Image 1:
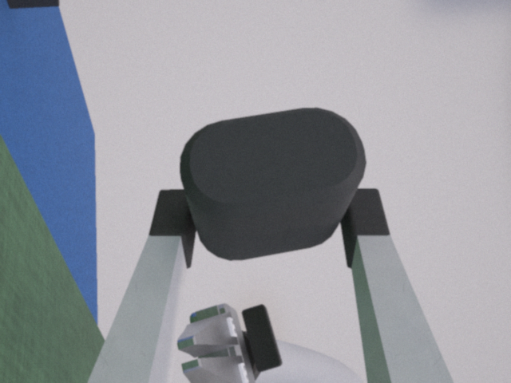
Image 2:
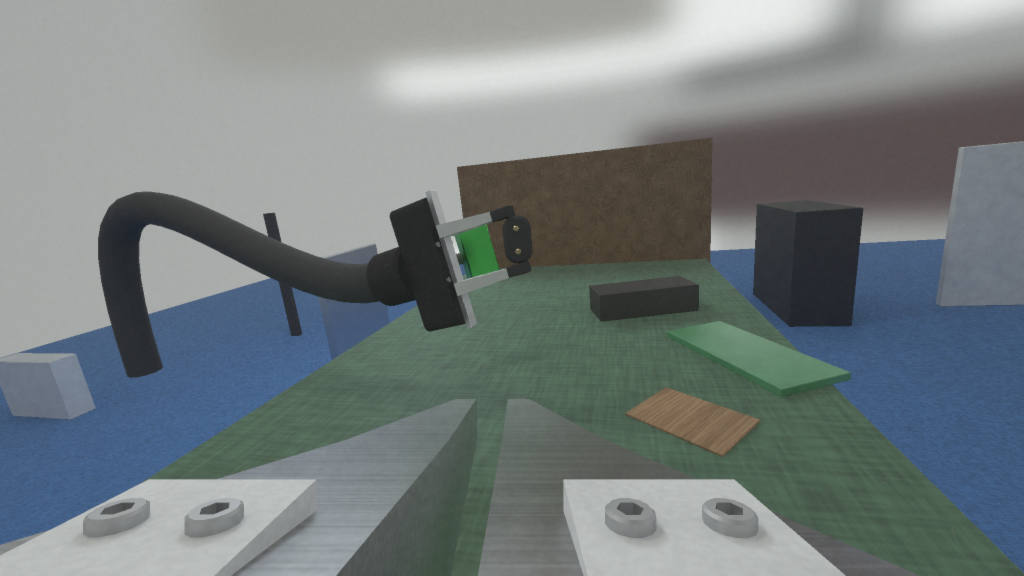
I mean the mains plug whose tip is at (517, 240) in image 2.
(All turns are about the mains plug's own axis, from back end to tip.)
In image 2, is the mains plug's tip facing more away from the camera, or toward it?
Toward

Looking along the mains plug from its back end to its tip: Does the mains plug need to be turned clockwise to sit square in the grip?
Yes

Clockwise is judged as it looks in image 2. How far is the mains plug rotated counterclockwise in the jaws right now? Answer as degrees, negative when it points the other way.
-11
